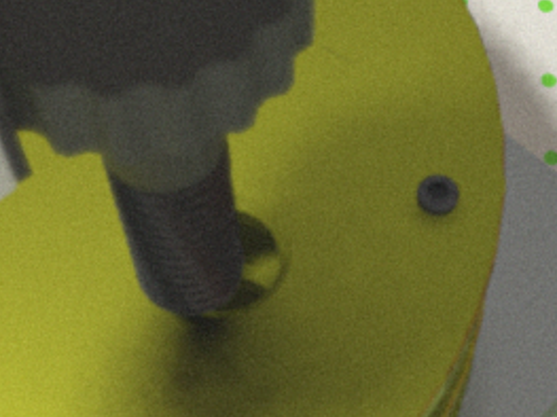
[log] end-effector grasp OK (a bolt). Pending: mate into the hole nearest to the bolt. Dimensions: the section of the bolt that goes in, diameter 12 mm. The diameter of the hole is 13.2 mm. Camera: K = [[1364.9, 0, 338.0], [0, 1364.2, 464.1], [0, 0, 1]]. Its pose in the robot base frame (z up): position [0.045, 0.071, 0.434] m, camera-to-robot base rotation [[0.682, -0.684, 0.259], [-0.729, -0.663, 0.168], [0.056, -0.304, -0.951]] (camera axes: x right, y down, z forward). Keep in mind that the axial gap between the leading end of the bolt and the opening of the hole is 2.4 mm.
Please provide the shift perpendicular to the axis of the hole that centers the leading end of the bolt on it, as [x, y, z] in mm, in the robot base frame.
[4.5, 0.1, 0.0]

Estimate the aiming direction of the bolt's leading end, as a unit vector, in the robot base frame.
[0.00, -0.08, -1.00]

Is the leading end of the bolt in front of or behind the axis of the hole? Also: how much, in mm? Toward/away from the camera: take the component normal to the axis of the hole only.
In front, 2.7 mm

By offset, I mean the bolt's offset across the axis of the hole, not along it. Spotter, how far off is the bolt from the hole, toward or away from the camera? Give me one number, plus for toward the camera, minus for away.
+2.7 mm

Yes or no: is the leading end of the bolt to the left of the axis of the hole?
Yes

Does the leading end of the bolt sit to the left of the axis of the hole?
Yes

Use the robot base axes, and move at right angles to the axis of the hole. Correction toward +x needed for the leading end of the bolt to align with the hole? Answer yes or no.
Yes
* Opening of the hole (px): x=220, y=253
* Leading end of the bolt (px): x=190, y=269
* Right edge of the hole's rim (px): x=278, y=243
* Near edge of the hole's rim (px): x=230, y=305
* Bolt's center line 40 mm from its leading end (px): x=140, y=30
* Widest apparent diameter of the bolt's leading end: 106 px
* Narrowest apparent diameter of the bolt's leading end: 92 px
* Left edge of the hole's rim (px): x=162, y=263
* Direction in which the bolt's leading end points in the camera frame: [0.00, 0.35, 0.94]
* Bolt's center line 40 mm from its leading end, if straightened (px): x=140, y=30
